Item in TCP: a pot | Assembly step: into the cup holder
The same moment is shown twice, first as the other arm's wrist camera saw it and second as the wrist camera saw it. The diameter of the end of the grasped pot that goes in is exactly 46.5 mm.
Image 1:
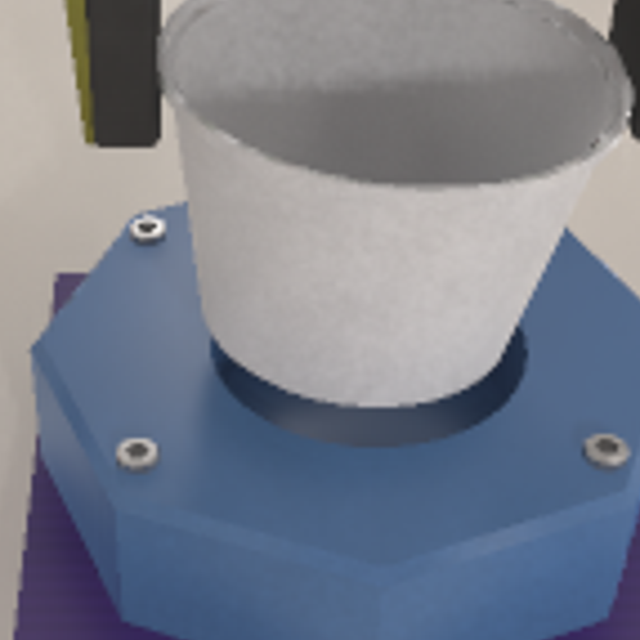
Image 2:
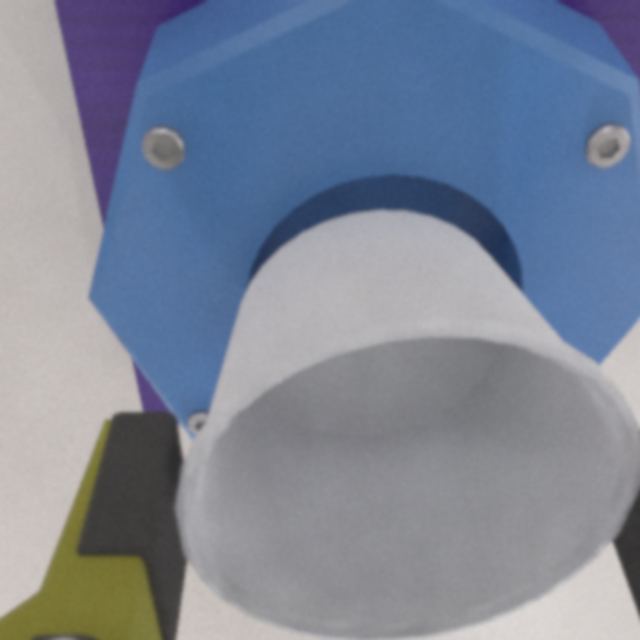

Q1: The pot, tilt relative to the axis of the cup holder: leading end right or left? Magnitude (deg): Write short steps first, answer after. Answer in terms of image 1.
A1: Leading end at [355, 306]
30 mm back along its center line: [382, 131]
If it were straight, that would be at [366, 131]
The difference has a component of 15.1 px right
At about 7.31 px/mm, that's 15.1 / 7.31 = 2.1 mm
Its tail end leans asin(2.1 / 30) = 4° that way, so its leading end points left
So: 4 degrees left
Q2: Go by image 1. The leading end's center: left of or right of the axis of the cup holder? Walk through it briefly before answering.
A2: Leading end at [355, 306], cup holder at [367, 341]
Gap along the axis ≈ 7.5 mm
Pushed straight in, it lands at [352, 344]
Its miss has a component of 14.5 px left
Scale that way ≈ 6.53 px/mm
Offset = 14.5 / 6.53 = 2.2 mm
So: left
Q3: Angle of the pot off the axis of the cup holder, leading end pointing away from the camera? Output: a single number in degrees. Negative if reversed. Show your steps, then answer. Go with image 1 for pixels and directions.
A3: If it were straight, the pot would be seen about 53° from end-on
It's seen about 54° from end-on
Its tail end leans 54 - 53 = 1° away from the camera, so its leading end points toward the camera
So: -1
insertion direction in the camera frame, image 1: [0.03, 0.73, 0.68]
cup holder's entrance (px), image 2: [383, 308]
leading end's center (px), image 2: [371, 338]
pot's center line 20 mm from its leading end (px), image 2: [387, 416]
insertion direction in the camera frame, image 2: [0.00, -0.74, 0.67]
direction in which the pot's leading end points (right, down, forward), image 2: [-0.07, -0.74, 0.67]
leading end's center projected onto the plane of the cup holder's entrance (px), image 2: [369, 312]
